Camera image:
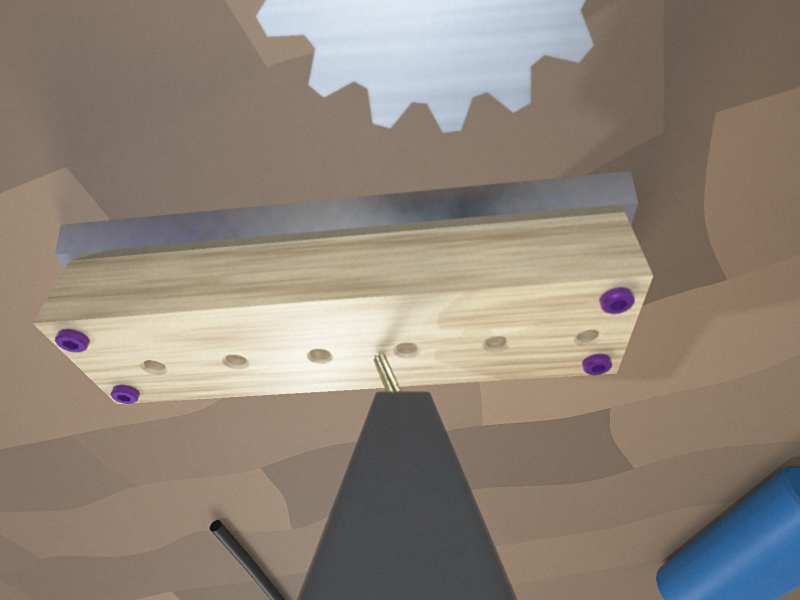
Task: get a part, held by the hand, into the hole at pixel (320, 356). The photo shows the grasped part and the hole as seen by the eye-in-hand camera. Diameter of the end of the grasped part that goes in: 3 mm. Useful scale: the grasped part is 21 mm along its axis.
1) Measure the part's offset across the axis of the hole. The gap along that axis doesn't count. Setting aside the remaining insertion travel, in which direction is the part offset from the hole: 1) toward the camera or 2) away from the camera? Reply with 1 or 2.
1
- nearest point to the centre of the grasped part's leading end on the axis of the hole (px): (319, 358)
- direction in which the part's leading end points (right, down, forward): [-0.33, -0.62, 0.72]
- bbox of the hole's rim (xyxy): [309, 350, 330, 362]
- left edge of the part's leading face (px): (372, 358)
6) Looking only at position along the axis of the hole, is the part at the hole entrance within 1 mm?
yes
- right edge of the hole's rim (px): (330, 357)
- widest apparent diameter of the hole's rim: 21 px
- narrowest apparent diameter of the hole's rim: 12 px
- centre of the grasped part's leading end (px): (379, 357)
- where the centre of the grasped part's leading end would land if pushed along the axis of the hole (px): (379, 355)
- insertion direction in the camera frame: [0.00, -0.76, 0.65]
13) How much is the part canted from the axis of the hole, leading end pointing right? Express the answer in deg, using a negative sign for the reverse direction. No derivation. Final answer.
-18
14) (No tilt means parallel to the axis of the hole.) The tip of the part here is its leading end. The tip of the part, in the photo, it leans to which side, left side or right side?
left
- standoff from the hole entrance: 0.6 mm
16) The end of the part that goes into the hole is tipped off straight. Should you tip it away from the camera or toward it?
toward
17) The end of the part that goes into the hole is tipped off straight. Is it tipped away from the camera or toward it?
away
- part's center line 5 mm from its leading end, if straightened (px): (378, 377)
